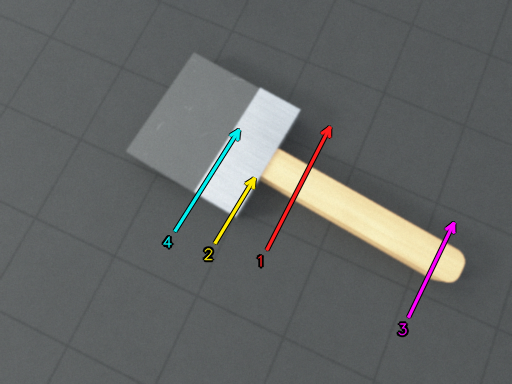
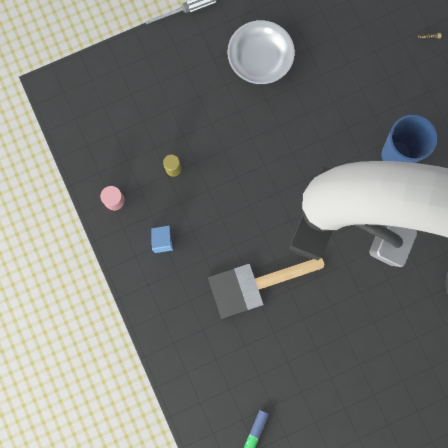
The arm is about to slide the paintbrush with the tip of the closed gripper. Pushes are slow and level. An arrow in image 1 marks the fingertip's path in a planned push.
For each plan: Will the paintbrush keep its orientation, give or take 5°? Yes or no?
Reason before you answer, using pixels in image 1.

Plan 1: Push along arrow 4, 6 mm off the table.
Center of mass: (261, 160)
Path: (175, 230) to (238, 130)
Looking along the push, its line passes 21 mm left of the center of mass.
Pushing on the left turns it clockwise.
Answer: No
